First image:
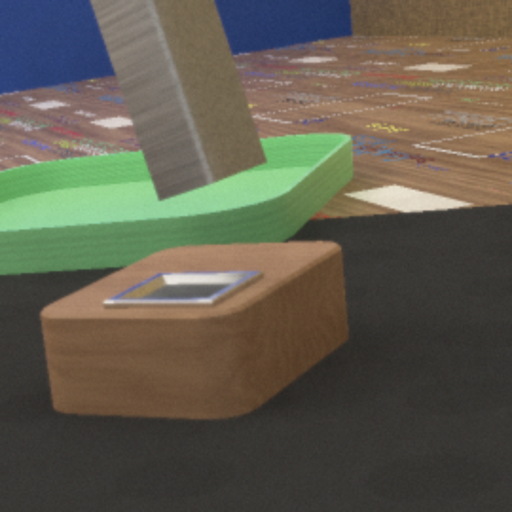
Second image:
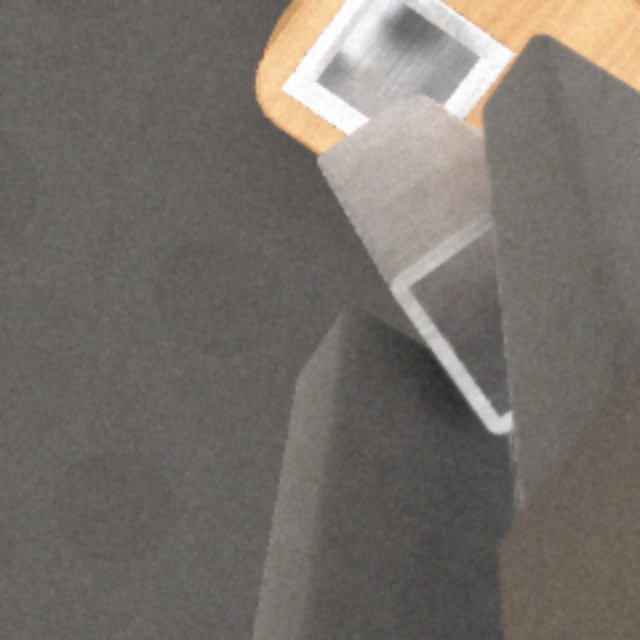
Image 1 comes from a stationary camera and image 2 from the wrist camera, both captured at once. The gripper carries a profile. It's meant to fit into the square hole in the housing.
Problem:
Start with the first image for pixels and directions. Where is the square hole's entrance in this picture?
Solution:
x=184, y=285
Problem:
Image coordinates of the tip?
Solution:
x=212, y=182
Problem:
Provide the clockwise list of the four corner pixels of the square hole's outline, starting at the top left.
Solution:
x=127, y=296, x=166, y=276, x=240, y=274, x=204, y=295
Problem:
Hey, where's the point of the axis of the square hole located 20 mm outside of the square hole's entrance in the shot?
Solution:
x=175, y=204
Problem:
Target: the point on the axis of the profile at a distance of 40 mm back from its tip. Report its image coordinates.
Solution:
x=158, y=19
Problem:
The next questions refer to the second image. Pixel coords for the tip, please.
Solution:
x=401, y=173
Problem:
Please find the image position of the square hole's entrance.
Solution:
x=397, y=73
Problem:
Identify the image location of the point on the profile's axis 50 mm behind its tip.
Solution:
x=454, y=231
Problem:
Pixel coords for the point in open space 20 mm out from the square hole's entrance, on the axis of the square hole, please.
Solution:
x=395, y=108
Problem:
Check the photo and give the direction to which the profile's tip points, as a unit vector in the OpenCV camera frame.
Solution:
[-0.15, -0.07, 0.99]
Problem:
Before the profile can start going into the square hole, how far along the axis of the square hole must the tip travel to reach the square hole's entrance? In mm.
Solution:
23.7 mm
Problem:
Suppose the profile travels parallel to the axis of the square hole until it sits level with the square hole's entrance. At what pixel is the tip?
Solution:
x=403, y=126
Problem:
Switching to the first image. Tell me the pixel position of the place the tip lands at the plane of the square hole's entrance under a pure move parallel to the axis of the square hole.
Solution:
x=222, y=278
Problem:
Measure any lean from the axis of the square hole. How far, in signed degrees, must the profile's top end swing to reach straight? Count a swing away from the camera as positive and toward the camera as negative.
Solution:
-7°
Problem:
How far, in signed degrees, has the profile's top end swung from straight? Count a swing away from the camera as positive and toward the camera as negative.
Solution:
+7°
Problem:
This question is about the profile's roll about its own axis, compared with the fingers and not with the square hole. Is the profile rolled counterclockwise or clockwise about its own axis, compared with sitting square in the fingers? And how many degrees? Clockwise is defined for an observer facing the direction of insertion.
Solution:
Clockwise, 24 degrees
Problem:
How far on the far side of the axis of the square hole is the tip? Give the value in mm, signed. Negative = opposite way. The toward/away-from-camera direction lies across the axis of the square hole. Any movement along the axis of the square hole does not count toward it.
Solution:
2.5
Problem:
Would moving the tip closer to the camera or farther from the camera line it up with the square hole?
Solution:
Closer
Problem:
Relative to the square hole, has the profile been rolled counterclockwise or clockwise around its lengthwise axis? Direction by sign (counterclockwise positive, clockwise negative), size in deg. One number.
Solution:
-20
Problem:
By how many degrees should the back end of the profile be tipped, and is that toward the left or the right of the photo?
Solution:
12°, toward the right.
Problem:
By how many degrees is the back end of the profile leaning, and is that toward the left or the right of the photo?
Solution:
12°, toward the left.
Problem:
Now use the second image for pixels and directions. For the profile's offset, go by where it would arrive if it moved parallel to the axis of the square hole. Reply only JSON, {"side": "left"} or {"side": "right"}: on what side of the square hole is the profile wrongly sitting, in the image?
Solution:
{"side": "right"}
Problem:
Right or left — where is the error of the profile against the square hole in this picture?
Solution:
Right
